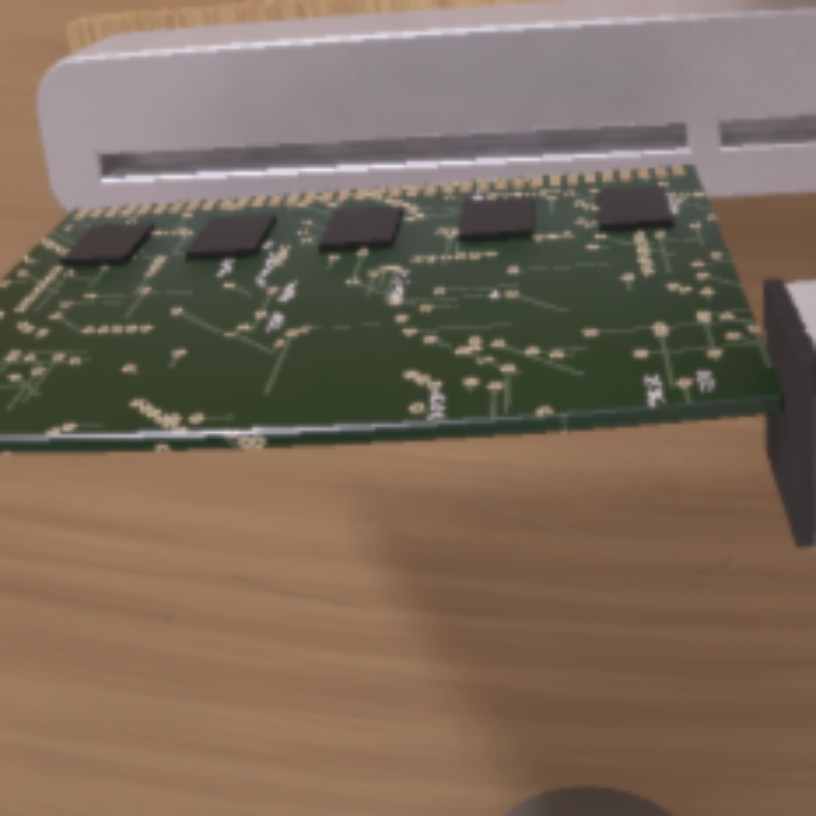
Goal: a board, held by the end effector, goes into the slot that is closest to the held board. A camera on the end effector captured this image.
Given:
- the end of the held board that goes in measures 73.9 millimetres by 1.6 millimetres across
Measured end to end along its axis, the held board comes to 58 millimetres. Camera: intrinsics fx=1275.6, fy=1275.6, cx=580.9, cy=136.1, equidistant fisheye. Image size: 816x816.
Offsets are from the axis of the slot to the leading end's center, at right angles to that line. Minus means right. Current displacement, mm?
-2 mm
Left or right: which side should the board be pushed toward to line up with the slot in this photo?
left
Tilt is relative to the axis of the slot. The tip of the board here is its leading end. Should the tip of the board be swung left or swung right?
It should be swung right.
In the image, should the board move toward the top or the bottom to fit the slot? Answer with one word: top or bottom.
top
